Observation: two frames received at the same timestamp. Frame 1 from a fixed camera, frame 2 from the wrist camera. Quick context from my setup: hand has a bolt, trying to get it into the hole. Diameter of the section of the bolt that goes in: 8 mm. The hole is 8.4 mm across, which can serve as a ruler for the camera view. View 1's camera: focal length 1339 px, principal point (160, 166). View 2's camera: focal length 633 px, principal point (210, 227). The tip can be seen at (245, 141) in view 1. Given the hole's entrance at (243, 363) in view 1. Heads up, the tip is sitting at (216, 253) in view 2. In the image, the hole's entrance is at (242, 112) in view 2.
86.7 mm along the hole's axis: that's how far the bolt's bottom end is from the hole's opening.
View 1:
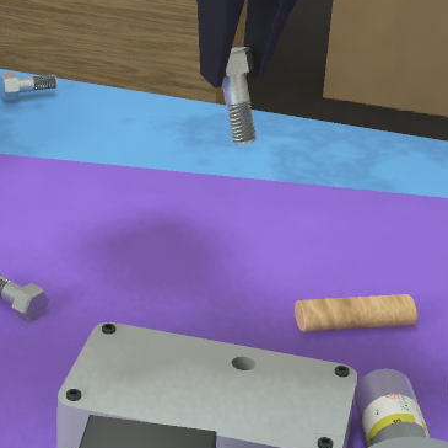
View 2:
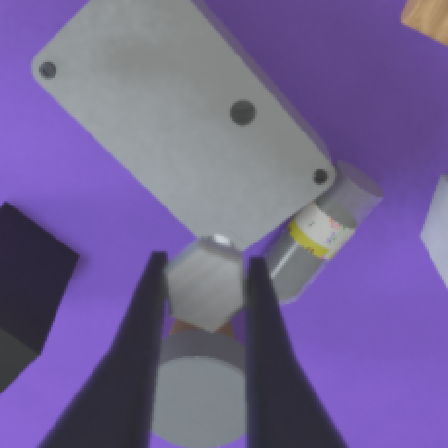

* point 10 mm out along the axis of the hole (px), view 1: (245, 339)
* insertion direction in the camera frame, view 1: [-0.05, 0.89, 0.45]
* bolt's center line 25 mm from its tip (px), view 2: (206, 282)
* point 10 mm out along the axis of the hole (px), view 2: (243, 123)
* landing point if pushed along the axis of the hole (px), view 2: (220, 111)
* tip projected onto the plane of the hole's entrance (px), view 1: (226, 369)
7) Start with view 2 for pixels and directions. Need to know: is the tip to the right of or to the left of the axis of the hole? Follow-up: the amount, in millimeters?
left, 7.1 mm
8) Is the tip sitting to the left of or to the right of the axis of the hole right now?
left
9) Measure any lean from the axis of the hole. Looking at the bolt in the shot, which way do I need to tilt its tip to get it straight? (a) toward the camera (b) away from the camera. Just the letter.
a
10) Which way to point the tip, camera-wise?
Toward the camera.
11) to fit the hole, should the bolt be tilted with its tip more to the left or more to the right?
left
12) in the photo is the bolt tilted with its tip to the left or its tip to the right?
right
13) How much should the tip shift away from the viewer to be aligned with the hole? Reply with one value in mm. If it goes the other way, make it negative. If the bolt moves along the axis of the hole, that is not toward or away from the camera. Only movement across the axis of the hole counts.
0.5
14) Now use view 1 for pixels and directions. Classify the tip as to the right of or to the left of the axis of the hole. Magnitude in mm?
left, 5.6 mm
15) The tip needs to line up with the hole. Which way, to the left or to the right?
right
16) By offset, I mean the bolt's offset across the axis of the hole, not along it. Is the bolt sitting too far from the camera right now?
No
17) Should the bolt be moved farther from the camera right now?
Yes
